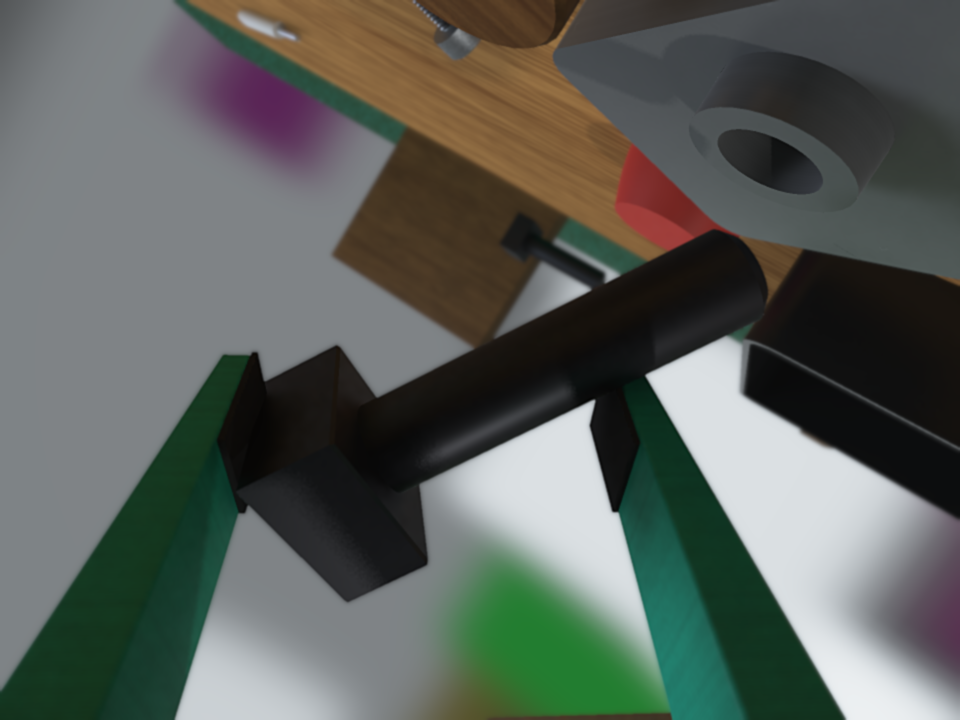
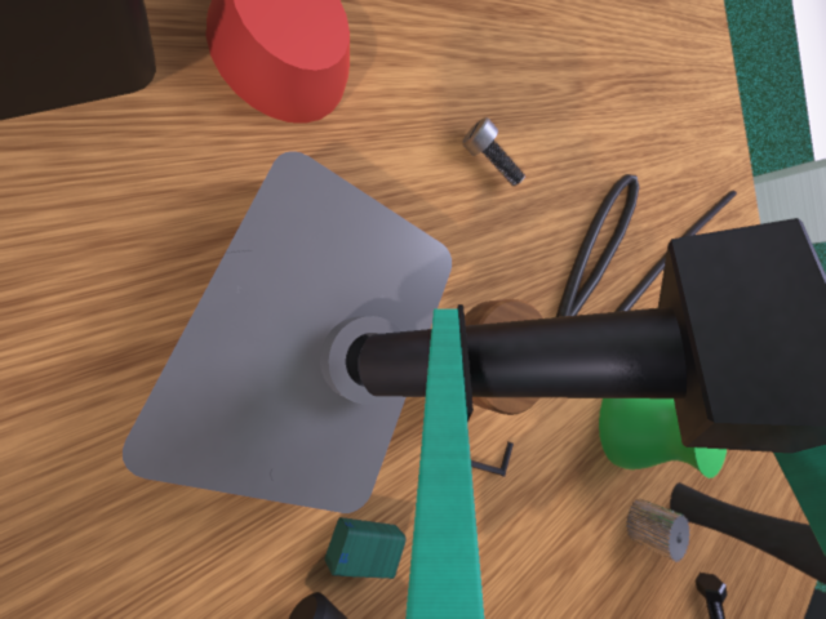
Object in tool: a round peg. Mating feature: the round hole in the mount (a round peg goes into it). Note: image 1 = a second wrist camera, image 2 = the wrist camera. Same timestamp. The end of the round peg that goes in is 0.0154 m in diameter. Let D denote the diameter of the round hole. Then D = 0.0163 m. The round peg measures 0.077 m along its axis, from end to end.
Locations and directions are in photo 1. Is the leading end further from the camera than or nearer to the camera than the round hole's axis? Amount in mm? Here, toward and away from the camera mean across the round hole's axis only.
Further, 2.6 mm
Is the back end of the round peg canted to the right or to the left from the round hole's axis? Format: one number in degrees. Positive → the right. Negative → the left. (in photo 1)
-31
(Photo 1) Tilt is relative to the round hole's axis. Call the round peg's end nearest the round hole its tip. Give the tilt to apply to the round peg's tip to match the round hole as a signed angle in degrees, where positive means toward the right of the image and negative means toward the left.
-31°
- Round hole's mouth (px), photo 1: (768,163)
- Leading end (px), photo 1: (745,269)
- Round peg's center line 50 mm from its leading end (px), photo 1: (451,414)
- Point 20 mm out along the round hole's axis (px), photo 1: (692,279)
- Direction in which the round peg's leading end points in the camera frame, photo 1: [0.89, -0.44, -0.09]
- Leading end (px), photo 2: (371,365)
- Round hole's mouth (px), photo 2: (371,359)
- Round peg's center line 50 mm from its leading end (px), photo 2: (593,355)
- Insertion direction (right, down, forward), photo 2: [-0.51, 0.03, 0.86]
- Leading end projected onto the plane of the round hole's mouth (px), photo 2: (351,360)
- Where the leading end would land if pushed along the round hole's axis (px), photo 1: (800,187)
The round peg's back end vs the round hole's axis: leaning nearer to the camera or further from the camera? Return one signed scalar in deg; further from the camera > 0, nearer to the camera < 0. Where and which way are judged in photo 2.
29
